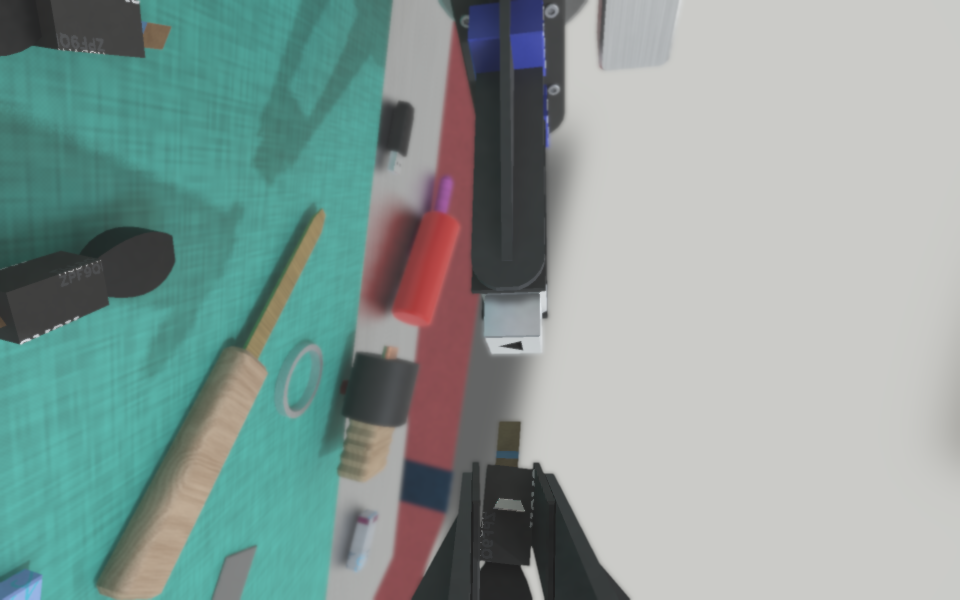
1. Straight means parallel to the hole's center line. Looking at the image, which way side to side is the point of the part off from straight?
Right
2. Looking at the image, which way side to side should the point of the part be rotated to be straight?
Left
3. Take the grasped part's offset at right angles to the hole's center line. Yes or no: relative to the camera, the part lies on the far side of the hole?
No
